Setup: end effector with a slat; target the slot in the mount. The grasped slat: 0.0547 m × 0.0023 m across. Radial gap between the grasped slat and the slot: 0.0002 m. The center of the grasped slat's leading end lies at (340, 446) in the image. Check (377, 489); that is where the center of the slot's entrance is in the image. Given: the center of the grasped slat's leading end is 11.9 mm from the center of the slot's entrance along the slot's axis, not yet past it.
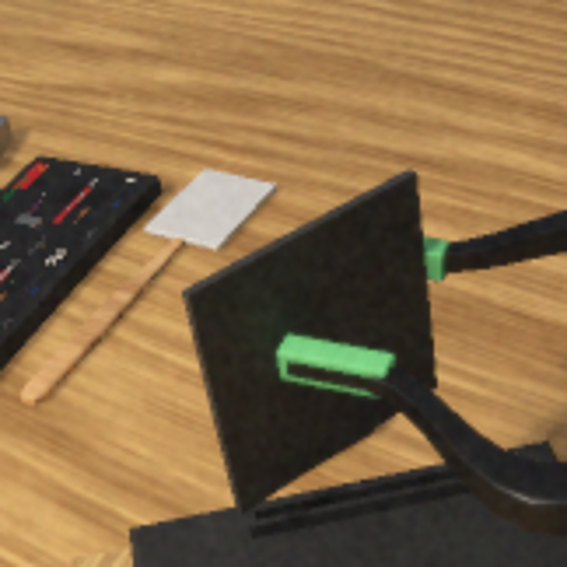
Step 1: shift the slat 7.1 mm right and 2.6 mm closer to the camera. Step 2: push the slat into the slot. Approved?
Not yet. Swing the slat's top 3 degrees right and 3 degrees closer to the camera, pivoting on its leading end. Twist it 27 degrees clockwise, as seen from its top. Then make that move, and guide it straight in.
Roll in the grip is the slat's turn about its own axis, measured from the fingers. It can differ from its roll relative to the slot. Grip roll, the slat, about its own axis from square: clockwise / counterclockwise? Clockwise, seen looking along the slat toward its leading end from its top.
Clockwise
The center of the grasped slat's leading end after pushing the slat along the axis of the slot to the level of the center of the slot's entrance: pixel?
(344, 484)
